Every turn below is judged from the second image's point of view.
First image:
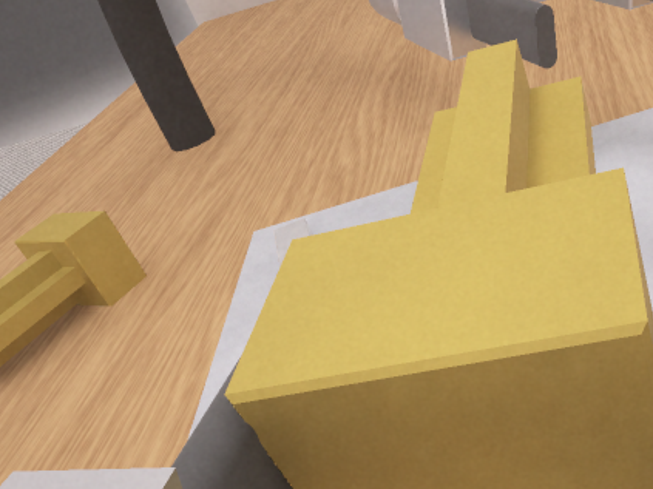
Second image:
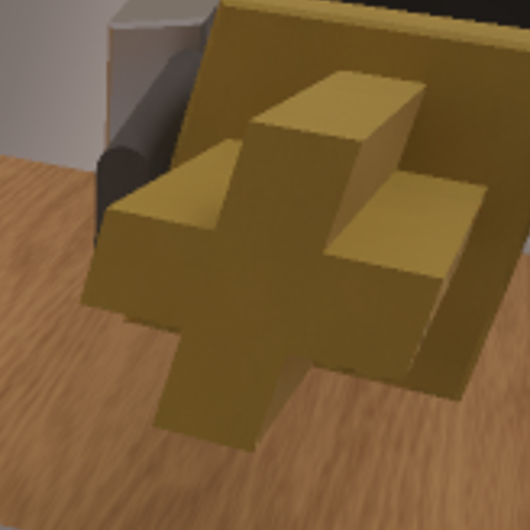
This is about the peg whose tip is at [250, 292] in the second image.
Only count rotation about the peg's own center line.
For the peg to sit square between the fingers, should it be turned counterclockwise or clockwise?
Counterclockwise

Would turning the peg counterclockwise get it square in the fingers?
Yes
